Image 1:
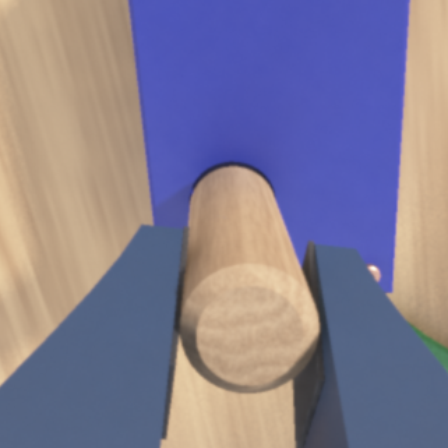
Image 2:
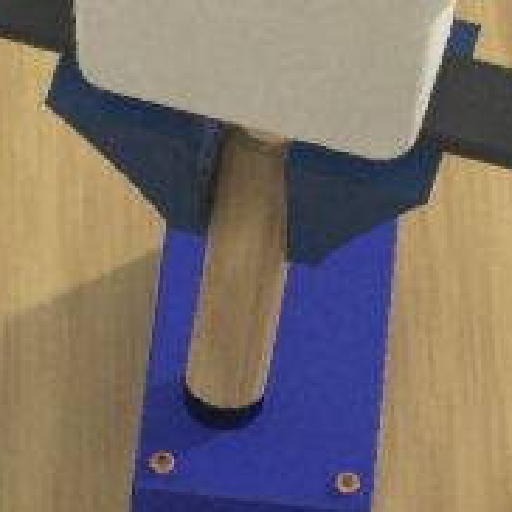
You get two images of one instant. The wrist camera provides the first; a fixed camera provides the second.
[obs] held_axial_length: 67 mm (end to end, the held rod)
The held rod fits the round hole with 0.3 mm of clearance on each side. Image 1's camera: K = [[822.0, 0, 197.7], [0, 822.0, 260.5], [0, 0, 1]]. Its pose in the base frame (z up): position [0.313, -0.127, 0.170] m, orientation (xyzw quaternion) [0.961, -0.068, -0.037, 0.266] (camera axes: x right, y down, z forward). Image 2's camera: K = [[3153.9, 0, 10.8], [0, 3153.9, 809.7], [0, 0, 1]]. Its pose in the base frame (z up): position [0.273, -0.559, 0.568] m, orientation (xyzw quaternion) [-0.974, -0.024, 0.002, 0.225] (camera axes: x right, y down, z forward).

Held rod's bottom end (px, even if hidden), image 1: [232, 206]
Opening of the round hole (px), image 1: [232, 201]
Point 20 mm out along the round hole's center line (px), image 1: [232, 253]
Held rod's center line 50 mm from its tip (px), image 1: [243, 289]
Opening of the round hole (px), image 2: [223, 395]
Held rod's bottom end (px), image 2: [224, 387]
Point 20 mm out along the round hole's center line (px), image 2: [230, 339]
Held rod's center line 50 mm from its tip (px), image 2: [258, 193]
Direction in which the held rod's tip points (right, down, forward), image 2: [-0.08, 0.64, 0.76]
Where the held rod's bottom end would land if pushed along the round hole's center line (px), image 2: [223, 395]
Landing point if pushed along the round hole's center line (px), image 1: [232, 200]

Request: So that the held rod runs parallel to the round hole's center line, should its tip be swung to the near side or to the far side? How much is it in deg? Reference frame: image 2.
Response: Far side, 14.5°

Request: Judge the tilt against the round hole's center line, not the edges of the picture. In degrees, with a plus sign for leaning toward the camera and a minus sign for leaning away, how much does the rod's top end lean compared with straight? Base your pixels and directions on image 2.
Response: -14.5°
